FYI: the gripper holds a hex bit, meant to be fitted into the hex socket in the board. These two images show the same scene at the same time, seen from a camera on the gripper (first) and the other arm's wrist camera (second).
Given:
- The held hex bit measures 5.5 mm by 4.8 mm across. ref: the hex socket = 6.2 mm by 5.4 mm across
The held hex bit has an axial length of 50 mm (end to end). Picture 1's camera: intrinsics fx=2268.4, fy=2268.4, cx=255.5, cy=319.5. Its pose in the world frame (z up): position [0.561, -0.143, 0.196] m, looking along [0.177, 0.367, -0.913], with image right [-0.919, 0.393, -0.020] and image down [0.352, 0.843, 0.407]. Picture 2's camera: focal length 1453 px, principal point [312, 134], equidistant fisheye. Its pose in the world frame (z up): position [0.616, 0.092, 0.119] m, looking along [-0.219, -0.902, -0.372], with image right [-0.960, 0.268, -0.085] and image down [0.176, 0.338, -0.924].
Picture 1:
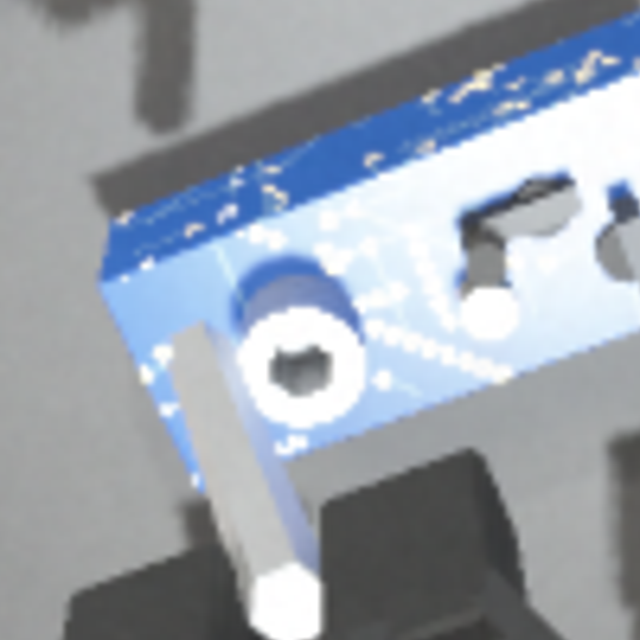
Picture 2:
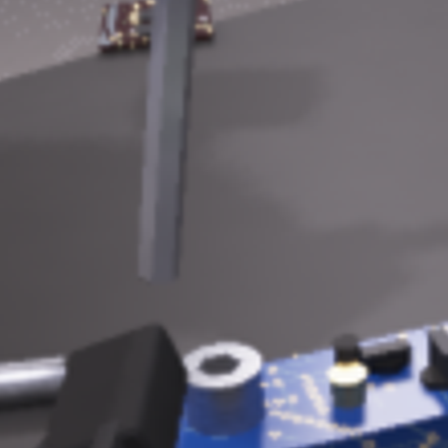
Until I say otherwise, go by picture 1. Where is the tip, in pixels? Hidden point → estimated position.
[198, 351]

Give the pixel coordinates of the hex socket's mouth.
[301, 368]

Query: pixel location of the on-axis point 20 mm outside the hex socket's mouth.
[301, 480]

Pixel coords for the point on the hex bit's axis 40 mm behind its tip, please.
[269, 543]

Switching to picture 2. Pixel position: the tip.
[158, 277]

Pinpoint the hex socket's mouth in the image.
[219, 365]

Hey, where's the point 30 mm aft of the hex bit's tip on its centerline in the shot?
[171, 53]

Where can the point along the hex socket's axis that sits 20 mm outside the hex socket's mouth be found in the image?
[201, 225]

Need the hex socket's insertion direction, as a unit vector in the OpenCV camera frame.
[0.08, 0.92, 0.37]

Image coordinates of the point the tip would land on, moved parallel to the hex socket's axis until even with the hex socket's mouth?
[168, 341]

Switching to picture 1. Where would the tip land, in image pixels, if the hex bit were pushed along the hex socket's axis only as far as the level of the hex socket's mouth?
[203, 302]

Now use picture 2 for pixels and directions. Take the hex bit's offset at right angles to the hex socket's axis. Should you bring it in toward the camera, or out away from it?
In toward the camera

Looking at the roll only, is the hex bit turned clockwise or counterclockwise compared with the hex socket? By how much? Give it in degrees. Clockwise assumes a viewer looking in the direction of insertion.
0 degrees

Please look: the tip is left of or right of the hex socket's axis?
Left

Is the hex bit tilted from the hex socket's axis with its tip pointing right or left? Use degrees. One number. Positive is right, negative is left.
-11

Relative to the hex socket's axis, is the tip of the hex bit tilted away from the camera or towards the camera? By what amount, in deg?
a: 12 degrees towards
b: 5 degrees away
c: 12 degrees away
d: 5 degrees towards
d

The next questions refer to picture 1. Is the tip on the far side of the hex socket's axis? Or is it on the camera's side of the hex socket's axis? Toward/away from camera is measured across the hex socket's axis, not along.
Camera's side

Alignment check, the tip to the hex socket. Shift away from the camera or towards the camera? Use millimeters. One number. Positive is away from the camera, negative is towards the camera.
5.5
